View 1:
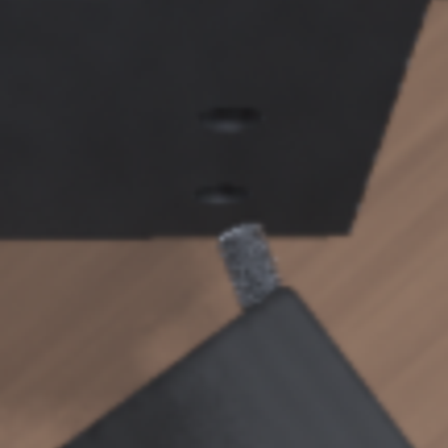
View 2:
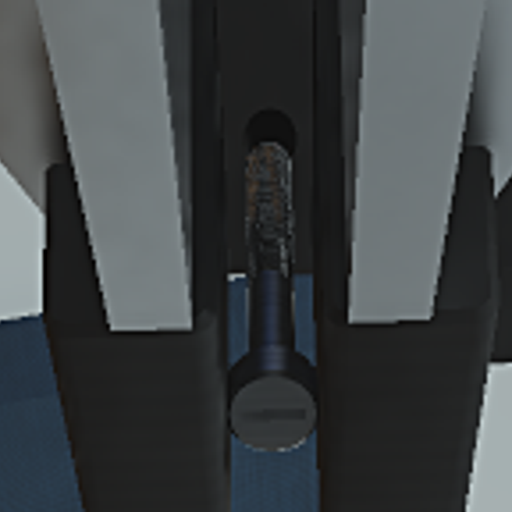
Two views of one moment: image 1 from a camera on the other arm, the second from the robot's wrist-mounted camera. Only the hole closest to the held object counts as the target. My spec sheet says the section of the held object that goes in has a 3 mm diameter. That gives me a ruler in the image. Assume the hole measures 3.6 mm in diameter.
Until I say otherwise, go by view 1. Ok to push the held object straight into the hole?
Not yet. Tilt the held object's tail end 20° left, pivoting on its tip. Shift the held object 0.9 mm left. Then slide it straight in.
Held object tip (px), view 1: (238, 234)
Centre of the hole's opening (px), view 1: (221, 194)
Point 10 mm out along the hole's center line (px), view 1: (224, 365)
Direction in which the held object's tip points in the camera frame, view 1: [-0.35, -0.94, 0.04]
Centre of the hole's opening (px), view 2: (270, 139)
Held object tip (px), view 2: (268, 163)
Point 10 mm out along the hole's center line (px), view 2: (270, 174)
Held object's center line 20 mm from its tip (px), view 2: (271, 359)
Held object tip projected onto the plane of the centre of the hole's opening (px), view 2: (268, 155)
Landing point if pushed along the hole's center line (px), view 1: (238, 195)
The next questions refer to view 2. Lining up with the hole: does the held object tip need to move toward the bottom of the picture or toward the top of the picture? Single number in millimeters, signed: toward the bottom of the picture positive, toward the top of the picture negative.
-1.0
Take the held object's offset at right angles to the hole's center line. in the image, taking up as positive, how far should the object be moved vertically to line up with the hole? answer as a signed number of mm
+1.0 mm
